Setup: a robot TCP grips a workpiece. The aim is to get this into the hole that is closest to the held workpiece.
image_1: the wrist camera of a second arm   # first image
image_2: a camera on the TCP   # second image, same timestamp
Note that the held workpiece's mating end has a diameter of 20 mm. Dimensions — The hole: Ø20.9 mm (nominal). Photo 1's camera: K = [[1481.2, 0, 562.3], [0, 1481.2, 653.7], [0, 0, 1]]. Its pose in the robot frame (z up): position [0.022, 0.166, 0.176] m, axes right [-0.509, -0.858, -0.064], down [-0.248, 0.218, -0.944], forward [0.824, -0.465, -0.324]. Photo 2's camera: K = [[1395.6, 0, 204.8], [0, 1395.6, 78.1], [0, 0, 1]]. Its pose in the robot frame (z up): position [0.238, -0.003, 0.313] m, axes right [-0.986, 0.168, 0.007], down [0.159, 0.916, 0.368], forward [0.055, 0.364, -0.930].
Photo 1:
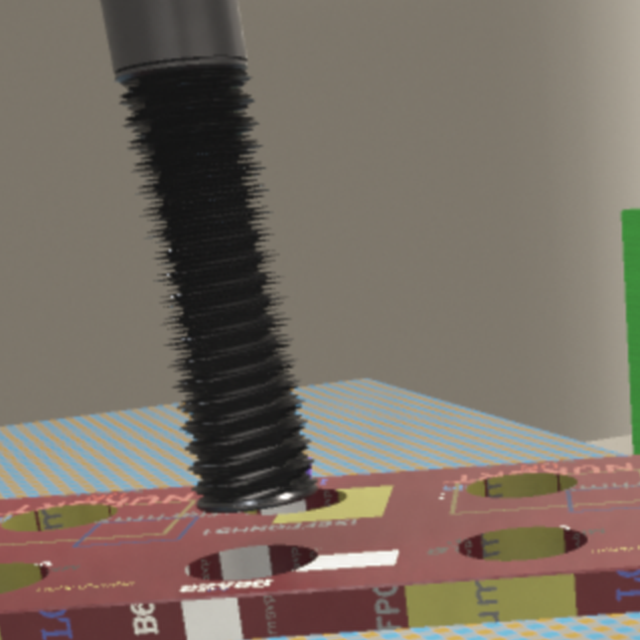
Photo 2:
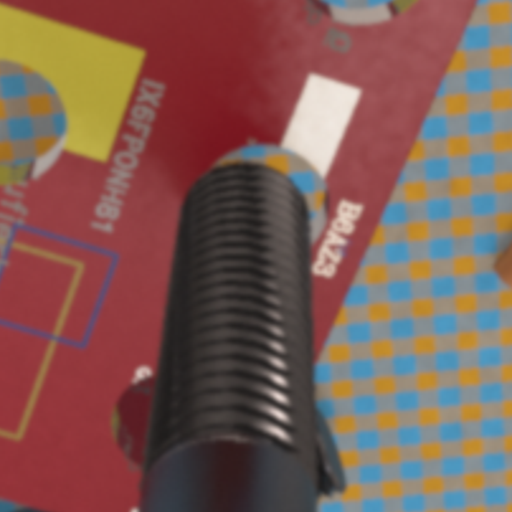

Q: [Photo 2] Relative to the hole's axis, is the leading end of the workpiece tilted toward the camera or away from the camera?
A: toward

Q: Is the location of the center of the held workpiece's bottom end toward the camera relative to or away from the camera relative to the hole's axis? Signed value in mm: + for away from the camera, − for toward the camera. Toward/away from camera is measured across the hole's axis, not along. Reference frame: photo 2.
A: -3.0

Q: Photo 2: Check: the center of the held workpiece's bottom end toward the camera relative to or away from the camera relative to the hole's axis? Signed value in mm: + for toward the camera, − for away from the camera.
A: 3.0

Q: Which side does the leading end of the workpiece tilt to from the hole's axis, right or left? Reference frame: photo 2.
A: right

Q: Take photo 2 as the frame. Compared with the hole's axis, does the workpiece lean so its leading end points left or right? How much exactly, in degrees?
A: right, 4 deg

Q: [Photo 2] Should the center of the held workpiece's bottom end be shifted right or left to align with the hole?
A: right

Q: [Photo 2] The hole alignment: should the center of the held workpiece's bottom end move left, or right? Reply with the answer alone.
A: right
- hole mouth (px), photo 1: [252, 562]
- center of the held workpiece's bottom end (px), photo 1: [258, 500]
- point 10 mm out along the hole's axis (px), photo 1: [243, 500]
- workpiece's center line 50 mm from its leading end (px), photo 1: [200, 172]
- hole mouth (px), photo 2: [262, 205]
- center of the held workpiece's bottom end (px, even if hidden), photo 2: [244, 216]
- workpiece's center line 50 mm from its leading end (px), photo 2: [232, 425]
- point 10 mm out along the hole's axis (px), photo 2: [265, 236]
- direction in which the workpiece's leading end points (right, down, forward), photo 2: [0.05, -0.40, 0.92]
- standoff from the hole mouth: 8.9 mm
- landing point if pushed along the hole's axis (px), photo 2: [242, 190]
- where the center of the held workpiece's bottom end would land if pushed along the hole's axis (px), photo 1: [265, 554]
